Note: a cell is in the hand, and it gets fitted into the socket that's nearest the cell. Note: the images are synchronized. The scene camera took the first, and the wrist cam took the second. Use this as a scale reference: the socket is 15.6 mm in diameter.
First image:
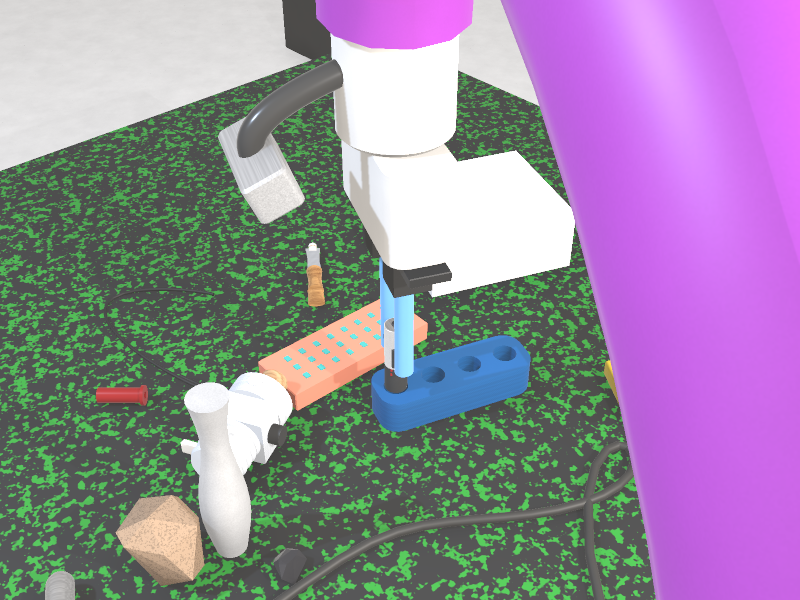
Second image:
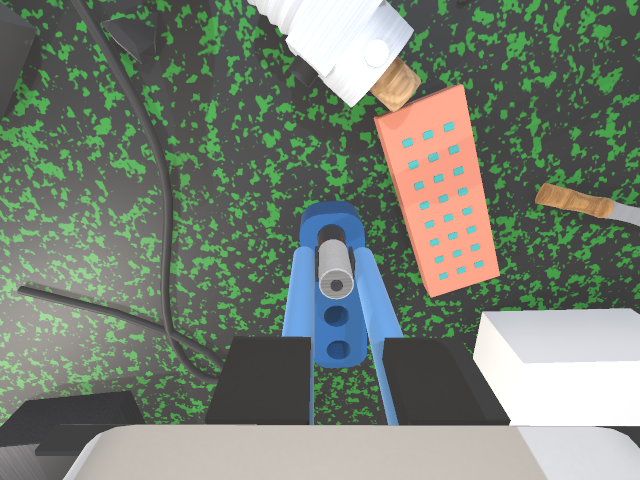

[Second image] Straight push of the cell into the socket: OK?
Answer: Yes. It's lined up and straight, so push it straight in.
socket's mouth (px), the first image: [395, 385]
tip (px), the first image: [396, 385]
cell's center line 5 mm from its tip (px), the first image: [395, 379]
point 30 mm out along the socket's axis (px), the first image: [395, 349]
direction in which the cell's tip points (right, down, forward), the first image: [0.00, 0.79, 0.61]
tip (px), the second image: [331, 237]
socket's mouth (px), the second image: [331, 237]
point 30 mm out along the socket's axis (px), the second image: [334, 262]
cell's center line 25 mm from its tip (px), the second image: [333, 257]
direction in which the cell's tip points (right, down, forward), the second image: [-0.01, -0.39, 0.92]
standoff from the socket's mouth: 0.1 mm
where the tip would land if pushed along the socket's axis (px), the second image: [331, 237]
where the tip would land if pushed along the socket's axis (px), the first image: [396, 385]
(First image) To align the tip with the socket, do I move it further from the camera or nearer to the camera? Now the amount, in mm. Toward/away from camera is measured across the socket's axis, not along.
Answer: 0.2 mm further
